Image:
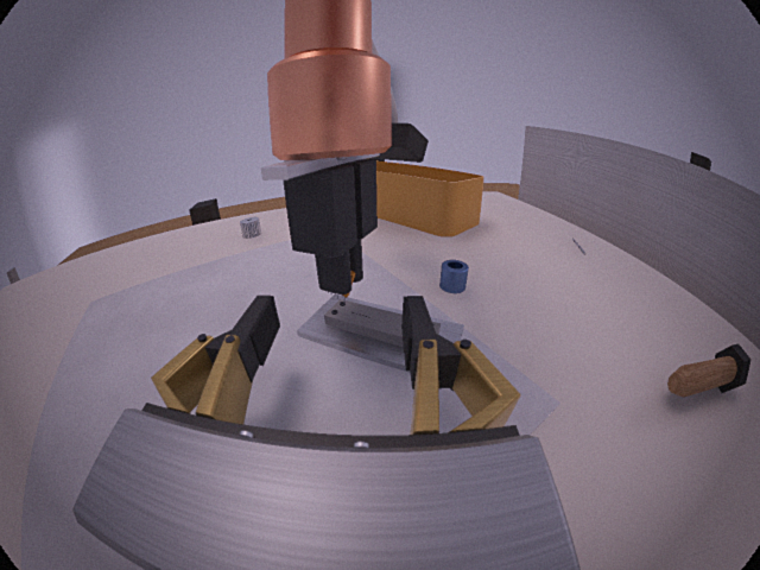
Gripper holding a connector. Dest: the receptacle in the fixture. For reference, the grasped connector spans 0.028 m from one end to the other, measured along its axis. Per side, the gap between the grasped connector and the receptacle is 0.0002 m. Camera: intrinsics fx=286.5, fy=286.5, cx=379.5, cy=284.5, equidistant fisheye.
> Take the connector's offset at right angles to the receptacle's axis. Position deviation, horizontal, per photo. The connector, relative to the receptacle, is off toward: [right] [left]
Left

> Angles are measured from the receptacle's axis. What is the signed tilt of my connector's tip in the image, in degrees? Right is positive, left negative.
-13°

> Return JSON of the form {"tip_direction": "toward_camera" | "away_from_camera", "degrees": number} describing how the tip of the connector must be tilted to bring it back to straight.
{"tip_direction": "toward_camera", "degrees": 17}

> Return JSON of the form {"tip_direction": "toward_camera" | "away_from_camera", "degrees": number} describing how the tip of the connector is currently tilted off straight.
{"tip_direction": "away_from_camera", "degrees": 17}

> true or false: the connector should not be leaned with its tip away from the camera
true

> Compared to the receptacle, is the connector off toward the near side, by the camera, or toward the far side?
Toward the far side, 8.5 mm.
